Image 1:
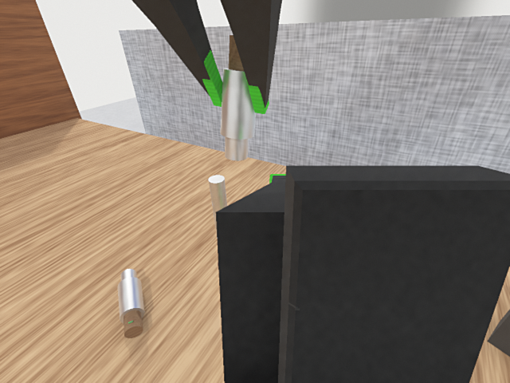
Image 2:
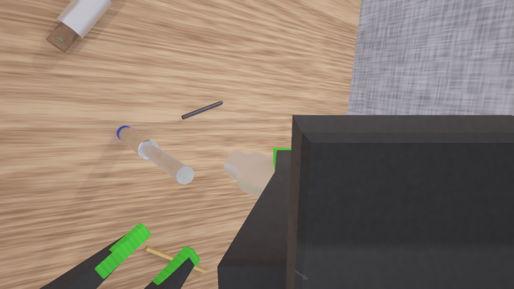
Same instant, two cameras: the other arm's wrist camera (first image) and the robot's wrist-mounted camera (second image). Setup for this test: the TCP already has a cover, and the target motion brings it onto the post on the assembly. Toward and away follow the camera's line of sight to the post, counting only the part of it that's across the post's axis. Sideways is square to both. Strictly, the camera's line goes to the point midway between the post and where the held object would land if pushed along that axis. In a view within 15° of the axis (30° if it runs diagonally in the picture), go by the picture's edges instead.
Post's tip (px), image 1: (216, 179)
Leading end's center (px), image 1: (236, 156)
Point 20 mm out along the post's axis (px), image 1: (212, 143)
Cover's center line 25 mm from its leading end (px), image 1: (238, 115)
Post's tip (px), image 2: (185, 175)
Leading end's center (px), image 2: (235, 163)
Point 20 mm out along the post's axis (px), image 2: (203, 187)
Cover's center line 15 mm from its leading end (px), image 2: (254, 172)
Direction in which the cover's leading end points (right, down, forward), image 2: [-0.65, -0.23, 0.72]
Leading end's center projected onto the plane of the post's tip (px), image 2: (233, 163)
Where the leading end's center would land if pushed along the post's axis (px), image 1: (236, 159)

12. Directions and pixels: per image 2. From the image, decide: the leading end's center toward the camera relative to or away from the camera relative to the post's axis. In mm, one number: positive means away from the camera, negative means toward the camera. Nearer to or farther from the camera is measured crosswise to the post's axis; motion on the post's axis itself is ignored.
20.0

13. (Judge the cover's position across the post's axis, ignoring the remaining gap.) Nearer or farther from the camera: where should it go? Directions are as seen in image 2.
nearer

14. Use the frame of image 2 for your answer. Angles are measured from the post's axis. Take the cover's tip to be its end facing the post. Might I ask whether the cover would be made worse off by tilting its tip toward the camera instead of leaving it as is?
Yes

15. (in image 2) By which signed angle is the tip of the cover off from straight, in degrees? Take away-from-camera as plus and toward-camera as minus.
-8°

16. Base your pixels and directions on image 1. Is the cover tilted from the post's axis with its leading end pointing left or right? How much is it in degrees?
Left, 7°
